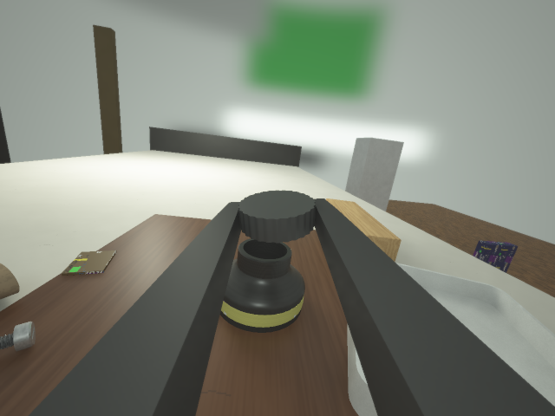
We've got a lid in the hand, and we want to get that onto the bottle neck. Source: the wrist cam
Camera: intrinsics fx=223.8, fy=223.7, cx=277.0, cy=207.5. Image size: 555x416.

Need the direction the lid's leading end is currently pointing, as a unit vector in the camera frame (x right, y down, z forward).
[0.04, 0.92, 0.39]
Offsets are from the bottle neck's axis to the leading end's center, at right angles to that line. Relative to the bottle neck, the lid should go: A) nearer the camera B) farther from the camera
B
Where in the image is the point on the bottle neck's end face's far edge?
(267, 238)
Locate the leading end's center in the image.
(277, 223)
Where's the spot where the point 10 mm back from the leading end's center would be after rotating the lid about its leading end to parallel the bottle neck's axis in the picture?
(279, 206)
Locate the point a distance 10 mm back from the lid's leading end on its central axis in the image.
(276, 206)
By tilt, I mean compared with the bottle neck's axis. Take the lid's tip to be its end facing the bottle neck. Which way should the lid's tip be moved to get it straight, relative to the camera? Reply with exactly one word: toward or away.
toward
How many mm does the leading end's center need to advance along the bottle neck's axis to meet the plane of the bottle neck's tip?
24.7 mm
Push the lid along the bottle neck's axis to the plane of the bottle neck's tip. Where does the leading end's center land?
(272, 262)
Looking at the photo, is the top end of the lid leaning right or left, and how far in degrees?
Left, 9°
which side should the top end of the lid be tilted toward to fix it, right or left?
right
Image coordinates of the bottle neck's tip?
(265, 248)
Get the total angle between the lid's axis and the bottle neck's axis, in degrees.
12
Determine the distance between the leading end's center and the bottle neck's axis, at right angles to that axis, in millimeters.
18.8
